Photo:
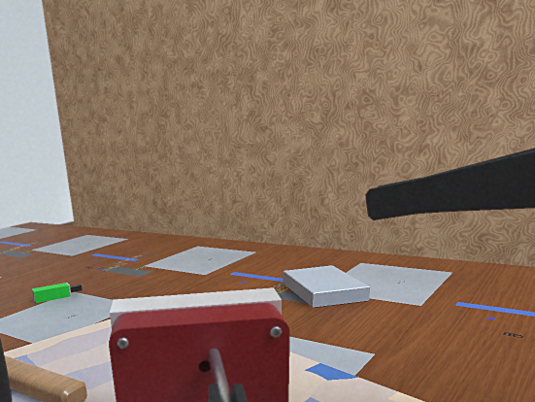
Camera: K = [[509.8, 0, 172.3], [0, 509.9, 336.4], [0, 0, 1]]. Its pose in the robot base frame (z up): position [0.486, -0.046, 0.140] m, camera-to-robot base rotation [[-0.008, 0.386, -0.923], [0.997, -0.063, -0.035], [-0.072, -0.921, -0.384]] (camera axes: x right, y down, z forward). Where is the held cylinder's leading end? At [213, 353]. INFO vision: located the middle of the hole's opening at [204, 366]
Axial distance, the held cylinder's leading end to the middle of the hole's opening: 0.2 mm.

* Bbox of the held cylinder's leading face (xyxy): [207, 348, 219, 359]
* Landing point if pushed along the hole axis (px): [213, 353]
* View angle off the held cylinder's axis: 27°
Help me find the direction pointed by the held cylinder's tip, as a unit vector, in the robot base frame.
[-1.00, -0.04, 0.02]
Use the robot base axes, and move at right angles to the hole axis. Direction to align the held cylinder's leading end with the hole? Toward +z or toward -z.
-z
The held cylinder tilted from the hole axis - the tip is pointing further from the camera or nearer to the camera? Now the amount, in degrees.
Nearer, 1°
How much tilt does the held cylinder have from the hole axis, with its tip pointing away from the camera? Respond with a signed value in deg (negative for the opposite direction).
-1
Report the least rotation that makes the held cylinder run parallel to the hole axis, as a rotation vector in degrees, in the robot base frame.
[0, -1, -1]
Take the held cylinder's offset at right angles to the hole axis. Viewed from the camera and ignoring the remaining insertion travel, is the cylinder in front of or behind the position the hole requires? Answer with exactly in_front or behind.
in_front
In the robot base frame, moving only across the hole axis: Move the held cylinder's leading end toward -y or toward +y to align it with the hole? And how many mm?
-y, 3.5 mm
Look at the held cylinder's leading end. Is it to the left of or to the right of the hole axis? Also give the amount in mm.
Right, 4.2 mm
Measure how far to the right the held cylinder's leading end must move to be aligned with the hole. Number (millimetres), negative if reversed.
-4.2
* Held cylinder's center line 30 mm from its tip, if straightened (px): [221, 392]
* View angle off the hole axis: 26°
